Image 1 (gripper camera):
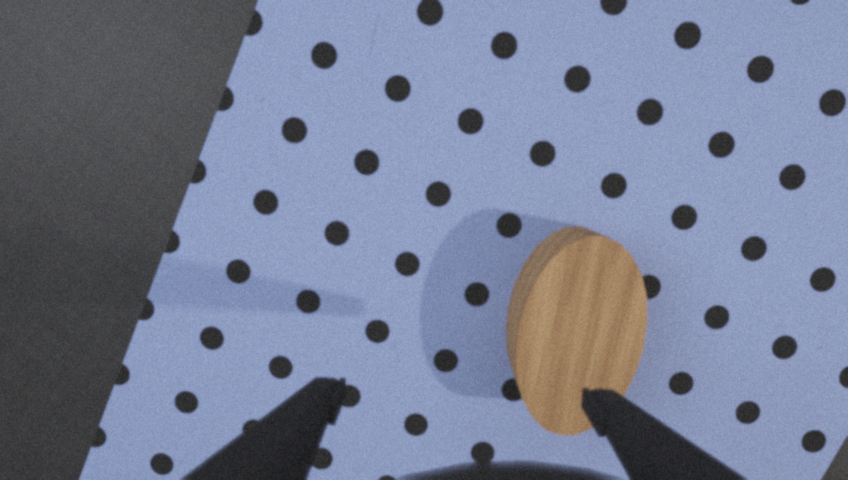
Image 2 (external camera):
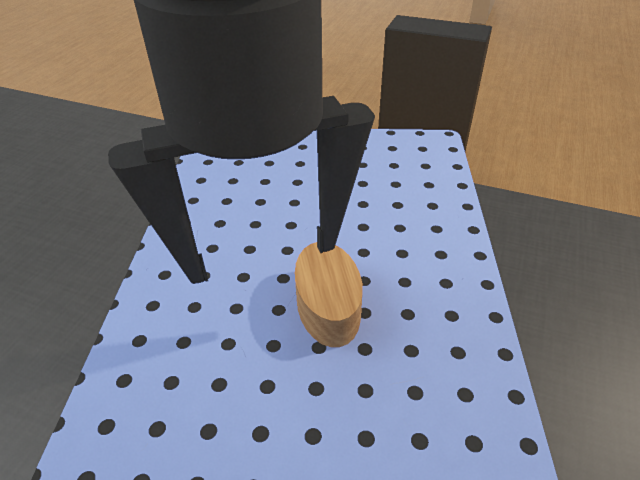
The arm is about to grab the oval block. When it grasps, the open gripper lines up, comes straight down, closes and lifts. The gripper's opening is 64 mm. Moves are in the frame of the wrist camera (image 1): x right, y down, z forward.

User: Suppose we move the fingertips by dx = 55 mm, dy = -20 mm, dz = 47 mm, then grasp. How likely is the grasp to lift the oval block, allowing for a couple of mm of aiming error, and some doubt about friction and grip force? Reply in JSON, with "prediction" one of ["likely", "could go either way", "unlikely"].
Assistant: {"prediction": "could go either way"}

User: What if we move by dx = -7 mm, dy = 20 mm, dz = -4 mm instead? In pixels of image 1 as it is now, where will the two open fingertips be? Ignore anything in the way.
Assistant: (318, 466) and (559, 477)
